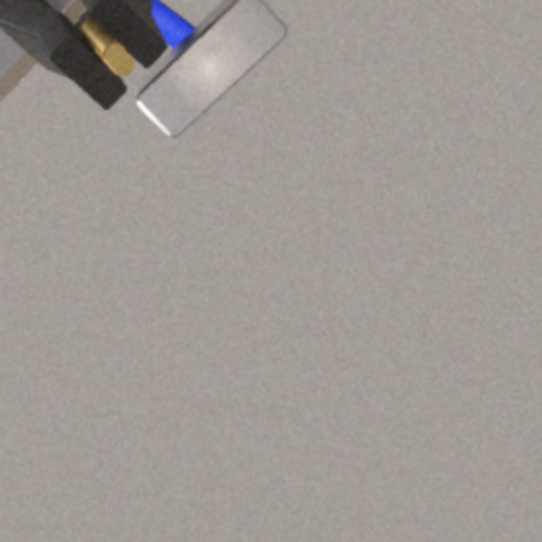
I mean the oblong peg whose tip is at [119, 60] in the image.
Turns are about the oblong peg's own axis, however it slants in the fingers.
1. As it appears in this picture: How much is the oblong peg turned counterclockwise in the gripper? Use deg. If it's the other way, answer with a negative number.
-5
